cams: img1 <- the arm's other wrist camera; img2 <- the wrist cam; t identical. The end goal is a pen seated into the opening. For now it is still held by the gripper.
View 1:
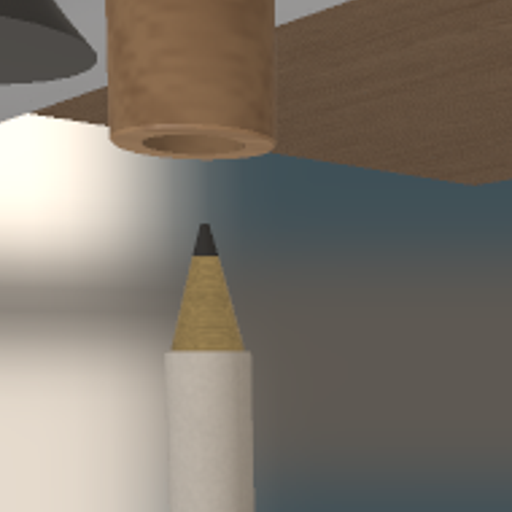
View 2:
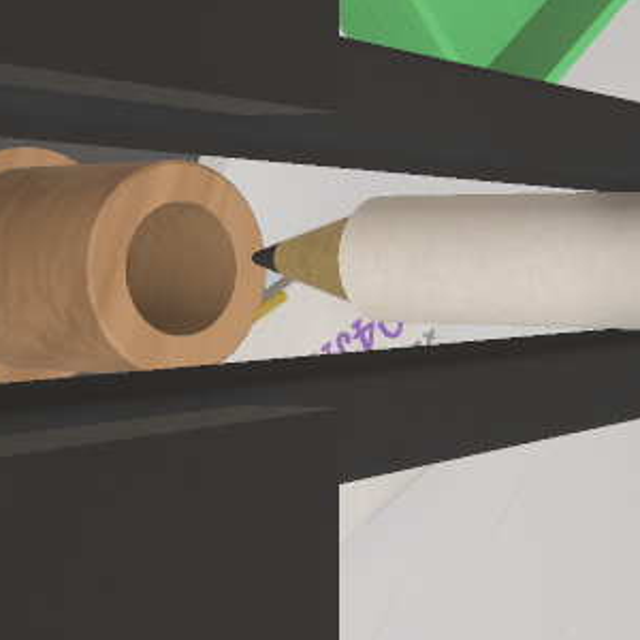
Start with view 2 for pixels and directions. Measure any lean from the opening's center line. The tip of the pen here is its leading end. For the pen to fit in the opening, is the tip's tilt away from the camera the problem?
No
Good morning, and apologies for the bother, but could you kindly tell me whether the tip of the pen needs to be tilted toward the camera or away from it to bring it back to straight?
Away
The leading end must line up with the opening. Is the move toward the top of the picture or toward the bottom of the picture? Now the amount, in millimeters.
Down, 1.0 mm
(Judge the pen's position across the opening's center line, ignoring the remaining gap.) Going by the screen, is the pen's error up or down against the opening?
The error is up on the screen.
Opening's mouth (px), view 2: [182, 268]
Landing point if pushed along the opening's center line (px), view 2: [192, 258]
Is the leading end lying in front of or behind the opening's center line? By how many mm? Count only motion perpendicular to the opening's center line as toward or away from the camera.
Behind, 1.1 mm
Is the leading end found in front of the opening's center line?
No
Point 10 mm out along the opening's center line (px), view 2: [251, 269]
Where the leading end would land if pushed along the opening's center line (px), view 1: [203, 146]
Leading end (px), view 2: [256, 258]
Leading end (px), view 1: [204, 224]
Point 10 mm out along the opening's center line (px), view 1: [195, 228]
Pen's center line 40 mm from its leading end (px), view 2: [613, 260]
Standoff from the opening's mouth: 9.3 mm
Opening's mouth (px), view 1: [193, 144]
